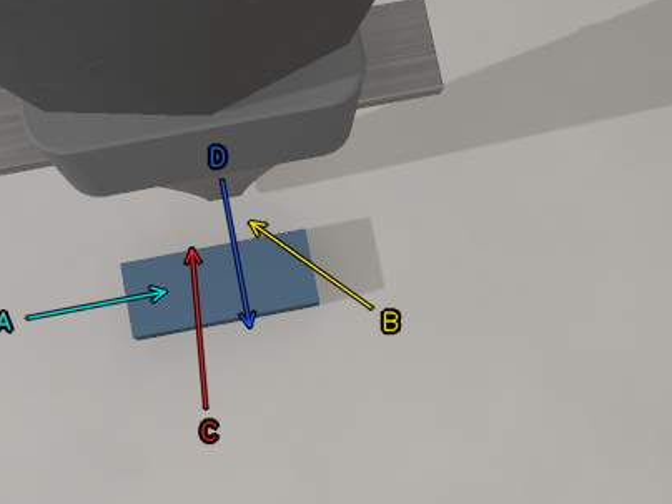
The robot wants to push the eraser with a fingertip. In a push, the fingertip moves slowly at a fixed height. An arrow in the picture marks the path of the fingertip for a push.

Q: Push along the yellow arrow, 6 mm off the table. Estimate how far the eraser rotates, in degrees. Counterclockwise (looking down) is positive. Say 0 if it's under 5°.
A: 27
